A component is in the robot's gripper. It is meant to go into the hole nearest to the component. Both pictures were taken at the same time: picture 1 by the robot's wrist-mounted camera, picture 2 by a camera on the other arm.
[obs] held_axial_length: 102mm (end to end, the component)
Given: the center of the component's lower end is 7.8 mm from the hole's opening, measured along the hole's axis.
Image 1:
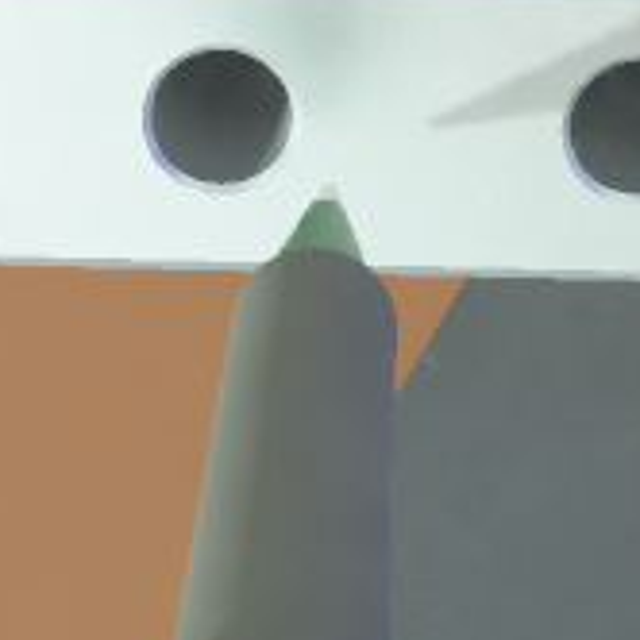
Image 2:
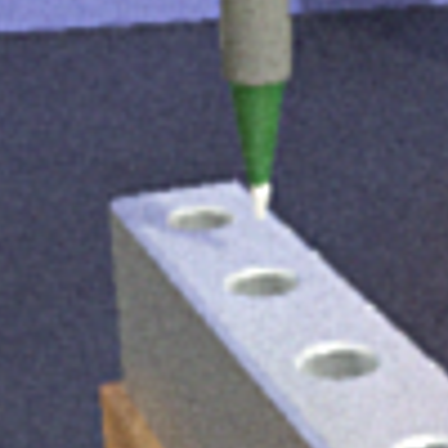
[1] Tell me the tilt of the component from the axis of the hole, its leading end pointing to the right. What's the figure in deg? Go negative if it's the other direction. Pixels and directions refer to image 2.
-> -1

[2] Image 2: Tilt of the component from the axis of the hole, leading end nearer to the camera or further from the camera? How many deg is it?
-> 4 degrees further

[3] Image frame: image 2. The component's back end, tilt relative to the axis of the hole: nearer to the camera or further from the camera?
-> Nearer

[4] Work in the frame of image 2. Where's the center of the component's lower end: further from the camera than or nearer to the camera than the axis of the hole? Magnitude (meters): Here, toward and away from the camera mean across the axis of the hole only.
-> 0.0088 m further

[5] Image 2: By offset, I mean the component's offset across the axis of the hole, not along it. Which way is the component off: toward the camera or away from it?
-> Away from the camera, 8.8 mm.
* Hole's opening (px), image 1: x=221, y=120
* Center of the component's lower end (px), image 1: x=328, y=189
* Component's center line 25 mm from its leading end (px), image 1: x=315, y=323
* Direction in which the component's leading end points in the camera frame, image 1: [0.07, -0.24, 0.97]
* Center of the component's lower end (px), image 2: x=259, y=218
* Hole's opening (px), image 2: x=263, y=282
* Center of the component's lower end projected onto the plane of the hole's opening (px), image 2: x=261, y=262
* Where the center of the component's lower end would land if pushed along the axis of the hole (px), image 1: x=325, y=154

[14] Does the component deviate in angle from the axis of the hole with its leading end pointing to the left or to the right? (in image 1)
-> Right

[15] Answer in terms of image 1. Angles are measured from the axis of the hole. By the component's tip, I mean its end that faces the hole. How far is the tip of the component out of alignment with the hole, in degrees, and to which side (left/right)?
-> 4 degrees, right
